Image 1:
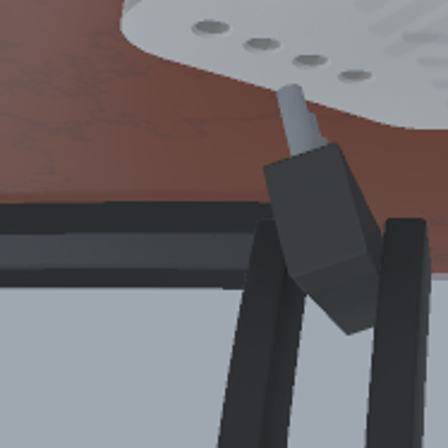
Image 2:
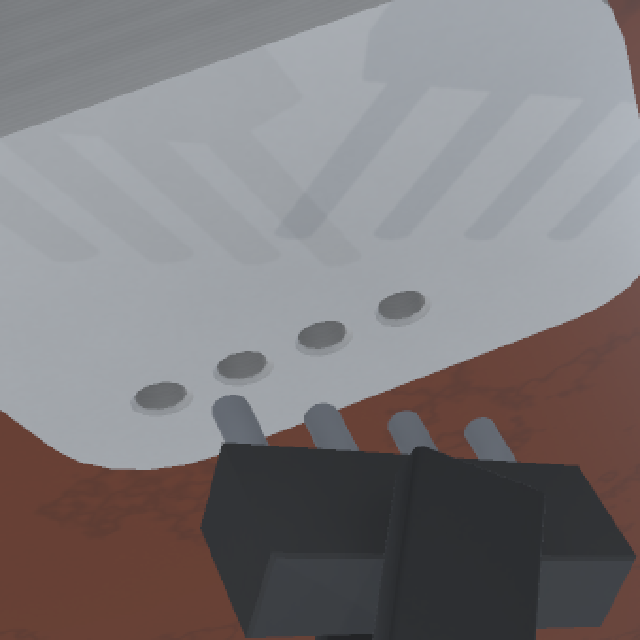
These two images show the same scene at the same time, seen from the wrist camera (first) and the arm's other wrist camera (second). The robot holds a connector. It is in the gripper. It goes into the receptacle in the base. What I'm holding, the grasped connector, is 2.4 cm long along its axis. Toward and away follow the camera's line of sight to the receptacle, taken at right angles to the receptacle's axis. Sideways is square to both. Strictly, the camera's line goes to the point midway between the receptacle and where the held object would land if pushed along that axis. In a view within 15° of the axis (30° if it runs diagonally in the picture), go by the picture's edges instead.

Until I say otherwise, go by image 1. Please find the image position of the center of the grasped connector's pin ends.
[310, 130]

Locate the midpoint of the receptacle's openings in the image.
[288, 54]

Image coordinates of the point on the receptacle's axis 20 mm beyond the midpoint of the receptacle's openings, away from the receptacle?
[276, 201]

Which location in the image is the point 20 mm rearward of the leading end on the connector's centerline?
[346, 268]

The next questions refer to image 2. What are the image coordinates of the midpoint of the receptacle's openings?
[284, 353]

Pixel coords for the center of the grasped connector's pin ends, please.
[363, 420]

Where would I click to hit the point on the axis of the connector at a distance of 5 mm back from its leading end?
[381, 453]

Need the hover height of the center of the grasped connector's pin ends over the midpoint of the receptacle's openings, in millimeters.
9.6 mm

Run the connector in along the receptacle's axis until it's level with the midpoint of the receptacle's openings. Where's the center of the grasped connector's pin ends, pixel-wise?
[331, 336]

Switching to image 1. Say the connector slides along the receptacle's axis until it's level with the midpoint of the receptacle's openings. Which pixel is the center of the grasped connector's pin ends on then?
[315, 63]

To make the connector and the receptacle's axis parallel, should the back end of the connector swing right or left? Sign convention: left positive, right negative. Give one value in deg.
+16

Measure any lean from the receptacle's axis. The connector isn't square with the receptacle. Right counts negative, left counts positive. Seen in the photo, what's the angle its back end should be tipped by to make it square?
16°

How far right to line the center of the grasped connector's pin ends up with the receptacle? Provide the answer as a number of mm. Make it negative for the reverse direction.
-3.8

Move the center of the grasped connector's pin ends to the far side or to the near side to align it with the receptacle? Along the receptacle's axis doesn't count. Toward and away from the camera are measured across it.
Near side

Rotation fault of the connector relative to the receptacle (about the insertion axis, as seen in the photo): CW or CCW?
CW

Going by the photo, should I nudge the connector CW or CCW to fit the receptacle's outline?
Nudge it 41° CCW.

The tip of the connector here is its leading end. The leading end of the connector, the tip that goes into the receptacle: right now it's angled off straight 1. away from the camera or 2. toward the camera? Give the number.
1

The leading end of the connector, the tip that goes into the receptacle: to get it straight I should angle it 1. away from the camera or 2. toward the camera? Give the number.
2

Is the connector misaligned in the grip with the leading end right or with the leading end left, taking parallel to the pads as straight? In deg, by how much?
Left, 18°
